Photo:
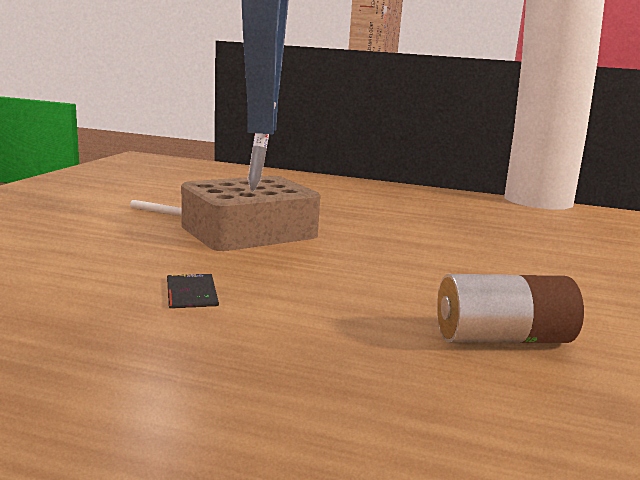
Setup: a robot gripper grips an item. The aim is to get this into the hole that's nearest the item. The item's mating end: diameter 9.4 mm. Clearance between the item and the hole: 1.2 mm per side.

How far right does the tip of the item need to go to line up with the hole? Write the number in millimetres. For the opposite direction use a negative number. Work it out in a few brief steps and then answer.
Lower end at (252, 191), hole at (247, 194)
Gap along the axis ≈ 1.9 mm
Pushed straight in, it lands at (252, 194)
Its miss has a component of 4.8 px right
Scale that way ≈ 1.47 px/mm
Offset = 4.8 / 1.47 = 3.3 mm
Final answer: -3.3
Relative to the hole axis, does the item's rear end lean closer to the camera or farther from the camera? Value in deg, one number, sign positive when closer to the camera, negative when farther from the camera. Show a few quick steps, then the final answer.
If it were straight, the item would be seen about 76° from end-on
It's seen about 95° from end-on
Its rear end leans 95 - 76 = 19° farther from the camera, so its lower end points closer to the camera
Final answer: -19
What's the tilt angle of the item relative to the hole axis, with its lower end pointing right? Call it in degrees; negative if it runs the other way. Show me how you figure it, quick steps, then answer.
Lower end at (252, 191)
30 mm back along its center line: (259, 148)
If it were straight, that would be at (253, 148)
The difference has a component of 6.2 px right
At about 1.49 px/mm, that's 6.2 / 1.49 = 4.2 mm
Its rear end leans asin(4.2 / 30) = 8° that way, so its lower end points left
Final answer: -8
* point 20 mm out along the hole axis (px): (248, 165)
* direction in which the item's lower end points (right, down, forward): [-0.17, 0.99, -0.03]
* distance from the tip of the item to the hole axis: 3.4 mm
